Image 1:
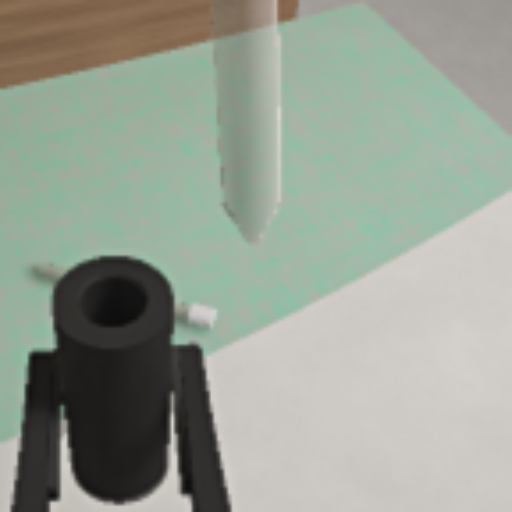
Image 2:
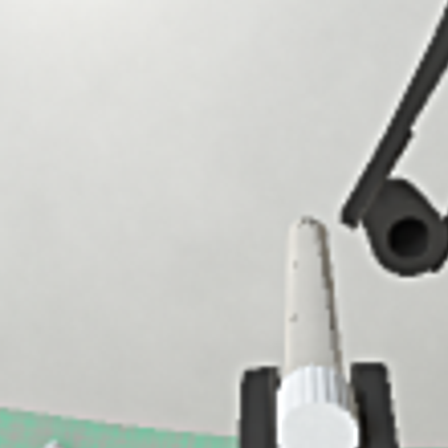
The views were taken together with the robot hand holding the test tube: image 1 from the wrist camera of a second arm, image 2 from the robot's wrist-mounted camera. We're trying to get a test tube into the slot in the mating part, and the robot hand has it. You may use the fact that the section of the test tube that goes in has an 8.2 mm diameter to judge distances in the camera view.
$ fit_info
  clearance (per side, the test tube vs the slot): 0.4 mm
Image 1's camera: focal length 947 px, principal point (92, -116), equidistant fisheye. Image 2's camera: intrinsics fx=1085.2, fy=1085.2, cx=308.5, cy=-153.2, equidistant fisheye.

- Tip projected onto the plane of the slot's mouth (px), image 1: (251, 247)
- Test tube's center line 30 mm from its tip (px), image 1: (246, 62)
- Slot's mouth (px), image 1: (112, 300)
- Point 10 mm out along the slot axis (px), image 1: (110, 252)
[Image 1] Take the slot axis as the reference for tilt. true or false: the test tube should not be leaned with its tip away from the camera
false
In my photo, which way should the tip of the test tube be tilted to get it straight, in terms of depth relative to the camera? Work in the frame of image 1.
Away from the camera
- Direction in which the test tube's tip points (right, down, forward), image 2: [-0.02, 0.07, 1.00]
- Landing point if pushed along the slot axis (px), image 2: (307, 226)
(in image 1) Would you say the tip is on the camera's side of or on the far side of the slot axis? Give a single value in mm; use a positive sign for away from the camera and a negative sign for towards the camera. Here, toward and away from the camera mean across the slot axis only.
10.4
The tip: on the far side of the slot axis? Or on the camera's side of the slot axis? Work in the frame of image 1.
Far side
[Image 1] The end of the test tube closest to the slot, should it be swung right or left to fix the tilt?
It should be swung left.
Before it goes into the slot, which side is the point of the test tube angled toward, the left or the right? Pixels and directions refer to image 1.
It's angled toward the right.
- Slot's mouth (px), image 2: (409, 238)
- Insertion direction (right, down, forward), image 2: [0.00, 0.19, 0.98]
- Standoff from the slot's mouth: 1.9 mm
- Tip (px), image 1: (252, 239)
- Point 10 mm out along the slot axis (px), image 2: (414, 246)
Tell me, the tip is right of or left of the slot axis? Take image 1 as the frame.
Right
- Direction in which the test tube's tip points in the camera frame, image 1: [0.11, 0.93, 0.34]
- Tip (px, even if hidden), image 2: (307, 227)
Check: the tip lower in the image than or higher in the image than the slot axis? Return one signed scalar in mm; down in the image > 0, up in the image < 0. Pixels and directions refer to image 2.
-3.1
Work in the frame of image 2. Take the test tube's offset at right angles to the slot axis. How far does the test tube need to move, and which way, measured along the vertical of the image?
3.1 mm toward the bottom
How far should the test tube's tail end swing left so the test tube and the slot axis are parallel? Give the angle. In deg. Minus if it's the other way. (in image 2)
0.7
